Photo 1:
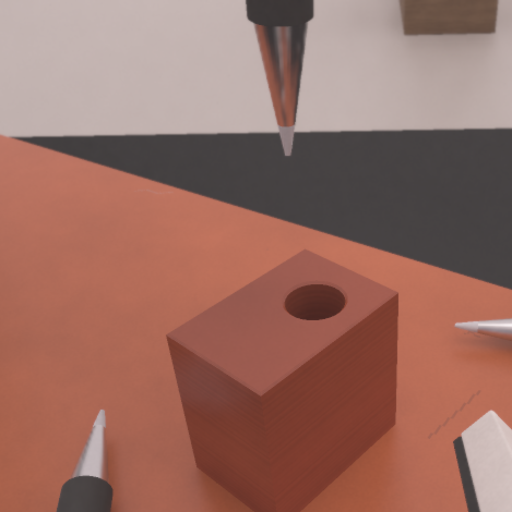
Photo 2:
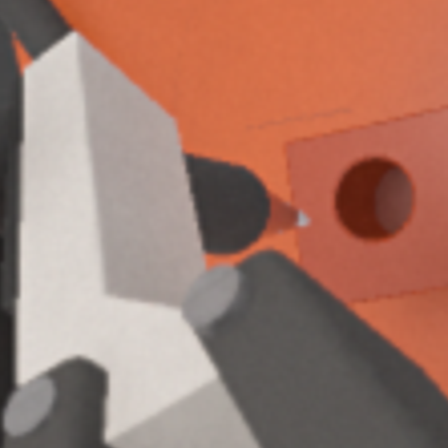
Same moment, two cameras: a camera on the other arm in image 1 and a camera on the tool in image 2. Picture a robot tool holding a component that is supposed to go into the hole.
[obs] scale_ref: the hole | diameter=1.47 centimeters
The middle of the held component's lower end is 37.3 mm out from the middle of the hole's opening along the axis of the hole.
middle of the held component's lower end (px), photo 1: (287, 154)
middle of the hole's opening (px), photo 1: (314, 299)
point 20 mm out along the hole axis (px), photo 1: (310, 228)
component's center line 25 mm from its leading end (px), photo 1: (281, 35)
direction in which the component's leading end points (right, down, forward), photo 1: [0.00, 0.77, 0.64]
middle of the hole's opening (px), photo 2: (373, 199)
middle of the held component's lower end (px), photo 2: (305, 220)
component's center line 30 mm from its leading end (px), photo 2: (222, 208)
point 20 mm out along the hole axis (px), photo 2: (334, 197)
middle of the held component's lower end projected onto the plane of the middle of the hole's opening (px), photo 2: (382, 220)
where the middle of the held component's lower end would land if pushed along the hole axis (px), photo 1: (299, 295)

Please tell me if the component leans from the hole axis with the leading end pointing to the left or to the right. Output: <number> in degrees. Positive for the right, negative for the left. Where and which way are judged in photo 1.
-1

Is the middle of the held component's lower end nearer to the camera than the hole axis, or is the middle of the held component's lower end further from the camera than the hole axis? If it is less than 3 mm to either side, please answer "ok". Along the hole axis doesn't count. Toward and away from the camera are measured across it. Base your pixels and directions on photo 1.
ok

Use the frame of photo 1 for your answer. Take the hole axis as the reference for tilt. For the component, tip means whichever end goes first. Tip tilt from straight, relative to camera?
2° away from the camera.

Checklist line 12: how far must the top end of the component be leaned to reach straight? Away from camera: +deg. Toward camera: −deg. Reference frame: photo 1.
2°

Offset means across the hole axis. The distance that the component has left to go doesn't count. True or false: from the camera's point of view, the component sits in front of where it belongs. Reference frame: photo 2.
True

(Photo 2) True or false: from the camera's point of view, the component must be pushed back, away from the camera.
True
